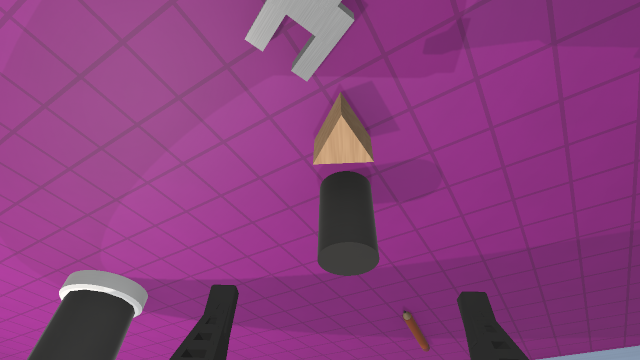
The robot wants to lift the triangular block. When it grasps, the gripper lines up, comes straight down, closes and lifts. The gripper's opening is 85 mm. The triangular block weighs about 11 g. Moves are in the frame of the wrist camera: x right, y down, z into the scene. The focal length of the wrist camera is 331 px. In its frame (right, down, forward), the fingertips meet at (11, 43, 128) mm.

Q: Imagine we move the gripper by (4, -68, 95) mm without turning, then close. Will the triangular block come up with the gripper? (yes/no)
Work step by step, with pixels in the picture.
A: Open fingertips: (278, 142) and (405, 145)
Their height above the table: 11 mm
Way in: clear.
The fingers overlap it by 15 mm from their tips.
Width at the pads: 38 mm
Once gripped, the pads press on it about 10° from head-on.
Weight: about 11 g
Center of mass: (342, 135), 8 mm horizontally from the middle of where it's gripped
The pads can hold that.
Answer: yes

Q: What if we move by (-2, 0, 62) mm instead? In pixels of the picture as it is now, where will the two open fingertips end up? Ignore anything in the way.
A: (260, 253) and (409, 257)

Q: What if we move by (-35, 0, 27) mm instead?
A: (178, 270) and (359, 275)
